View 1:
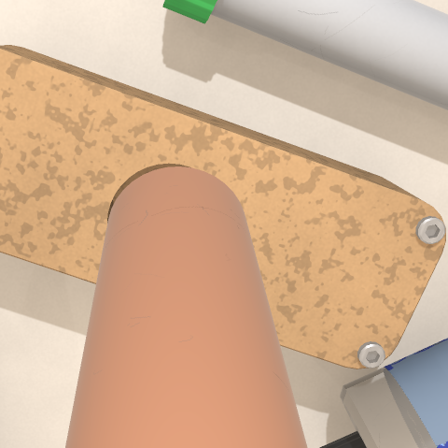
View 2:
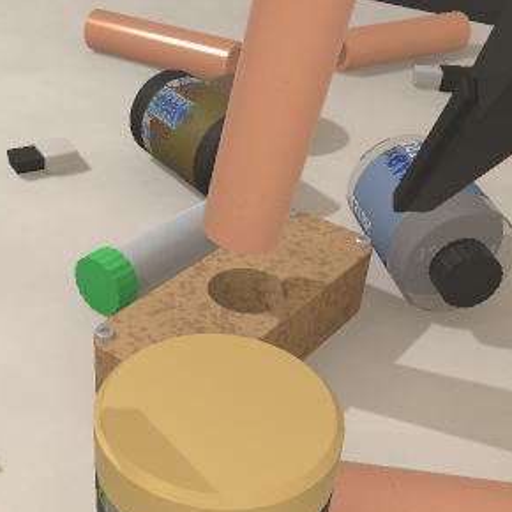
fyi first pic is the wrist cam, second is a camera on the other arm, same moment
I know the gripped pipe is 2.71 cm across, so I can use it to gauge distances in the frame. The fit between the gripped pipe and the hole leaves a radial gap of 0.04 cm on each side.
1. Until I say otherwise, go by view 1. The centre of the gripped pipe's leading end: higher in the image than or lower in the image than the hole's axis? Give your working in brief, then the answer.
Tip at [176, 232], hole at [168, 224]
Gap along the axis ≈ 22.5 mm
Pushed straight in, it lands at [172, 205]
Its miss has a component of 18.3 px up in the image
Scale that way ≈ 4.3 px/mm
Offset = 18.3 / 4.3 = 4.3 mm
Answer: Higher

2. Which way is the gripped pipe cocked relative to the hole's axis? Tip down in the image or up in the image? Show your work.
Tip at [176, 232]
50 mm back along its center line: [182, 394]
If it were straight, that would be at [193, 340]
The difference has a component of 55.7 px down in the image
At about 7.25 px/mm, that's 55.7 / 7.25 = 7.7 mm
Its rear end leans asin(7.7 / 50) = 9° that way, so its tip points up in the image
Answer: Up

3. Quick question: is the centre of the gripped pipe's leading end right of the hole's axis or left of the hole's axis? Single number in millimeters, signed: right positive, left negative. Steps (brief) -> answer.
Tip at [176, 232], hole at [168, 224]
Gap along the axis ≈ 22.5 mm
Pushed straight in, it lands at [172, 205]
Its miss has a component of 4.0 px right
Scale that way ≈ 4.43 px/mm
Offset = 4.0 / 4.43 = 0.9 mm
Answer: 0.9

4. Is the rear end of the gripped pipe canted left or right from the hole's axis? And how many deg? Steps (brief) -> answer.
Tip at [176, 232]
50 mm back along its center line: [182, 394]
If it were straight, that would be at [193, 340]
The difference has a component of 9.7 px left
At about 7.92 px/mm, that's 9.7 / 7.92 = 1.2 mm
Its rear end leans asin(1.2 / 50) = 1° that way, so its tip points right
Answer: 1 degree left

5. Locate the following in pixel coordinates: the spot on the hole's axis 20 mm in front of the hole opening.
[171, 250]

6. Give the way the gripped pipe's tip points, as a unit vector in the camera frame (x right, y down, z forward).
[0.02, -0.40, 0.92]

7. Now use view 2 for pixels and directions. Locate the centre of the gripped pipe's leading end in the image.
[241, 229]

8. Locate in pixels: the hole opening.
[247, 290]

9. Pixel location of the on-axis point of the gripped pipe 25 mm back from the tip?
[259, 164]

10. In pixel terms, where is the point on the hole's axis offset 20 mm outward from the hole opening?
[252, 240]

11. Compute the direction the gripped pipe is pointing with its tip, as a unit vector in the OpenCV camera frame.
[-0.17, 0.74, 0.66]

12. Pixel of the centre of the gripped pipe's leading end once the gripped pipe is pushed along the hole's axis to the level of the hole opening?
[236, 285]
